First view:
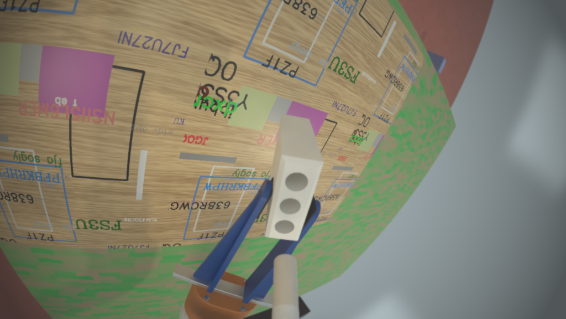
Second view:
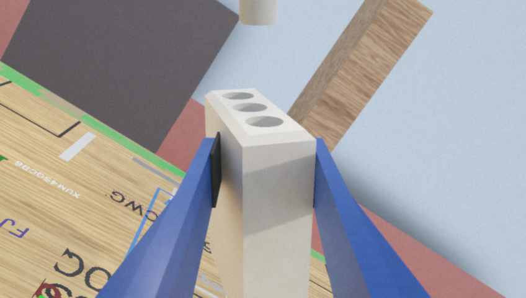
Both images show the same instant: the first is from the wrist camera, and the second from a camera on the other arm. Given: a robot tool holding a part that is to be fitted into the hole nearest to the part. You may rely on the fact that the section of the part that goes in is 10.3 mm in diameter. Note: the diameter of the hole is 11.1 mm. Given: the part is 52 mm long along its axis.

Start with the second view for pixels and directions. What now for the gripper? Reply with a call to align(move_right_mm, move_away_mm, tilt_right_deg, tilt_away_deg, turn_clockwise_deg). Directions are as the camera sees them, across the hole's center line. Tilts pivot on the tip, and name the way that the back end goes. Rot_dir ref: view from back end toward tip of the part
align(2.0, -4.3, 0, 1, 0)
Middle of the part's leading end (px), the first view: (285, 259)
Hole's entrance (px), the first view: (284, 227)
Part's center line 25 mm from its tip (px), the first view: (285, 308)
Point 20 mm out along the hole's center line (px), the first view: (284, 255)
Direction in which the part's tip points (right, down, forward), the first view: [0.01, -0.47, 0.88]
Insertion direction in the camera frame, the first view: [0.01, -0.46, 0.89]
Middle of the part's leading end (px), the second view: (257, 23)
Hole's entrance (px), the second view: (264, 121)
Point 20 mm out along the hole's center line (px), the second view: (265, 49)
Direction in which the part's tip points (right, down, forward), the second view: [-0.02, 0.93, 0.36]
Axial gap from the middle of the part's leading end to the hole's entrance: 26.3 mm
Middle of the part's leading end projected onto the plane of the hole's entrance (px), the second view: (257, 116)
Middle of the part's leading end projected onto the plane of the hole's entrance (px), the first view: (284, 221)

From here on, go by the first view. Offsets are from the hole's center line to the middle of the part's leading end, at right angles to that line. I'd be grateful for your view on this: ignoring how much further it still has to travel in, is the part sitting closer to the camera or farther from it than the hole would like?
closer

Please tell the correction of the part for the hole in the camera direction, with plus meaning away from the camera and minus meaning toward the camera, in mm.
+4.8 mm

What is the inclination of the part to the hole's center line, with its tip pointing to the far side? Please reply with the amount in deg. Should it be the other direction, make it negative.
-1
